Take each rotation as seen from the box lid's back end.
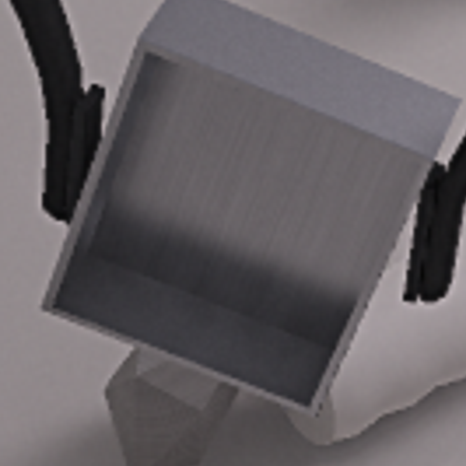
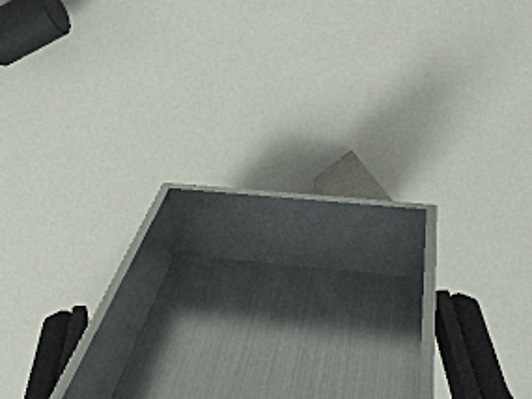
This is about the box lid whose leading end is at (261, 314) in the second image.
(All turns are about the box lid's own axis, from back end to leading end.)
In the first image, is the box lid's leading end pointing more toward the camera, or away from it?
Toward
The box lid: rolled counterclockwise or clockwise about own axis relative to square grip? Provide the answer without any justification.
Counterclockwise
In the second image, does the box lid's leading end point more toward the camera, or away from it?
Toward
